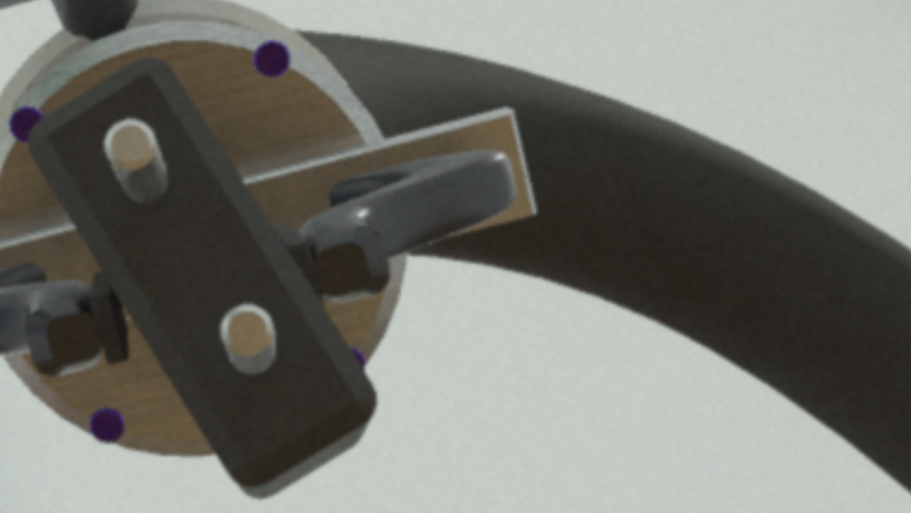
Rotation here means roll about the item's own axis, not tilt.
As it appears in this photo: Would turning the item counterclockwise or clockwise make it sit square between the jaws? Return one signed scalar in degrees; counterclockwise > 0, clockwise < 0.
-17.3

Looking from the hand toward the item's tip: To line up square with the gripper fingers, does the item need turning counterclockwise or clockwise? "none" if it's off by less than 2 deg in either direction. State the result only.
Counterclockwise

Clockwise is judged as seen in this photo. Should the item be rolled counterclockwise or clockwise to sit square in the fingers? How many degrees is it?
17.3 deg clockwise

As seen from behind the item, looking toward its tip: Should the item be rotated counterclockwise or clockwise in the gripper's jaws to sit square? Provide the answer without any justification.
Counterclockwise
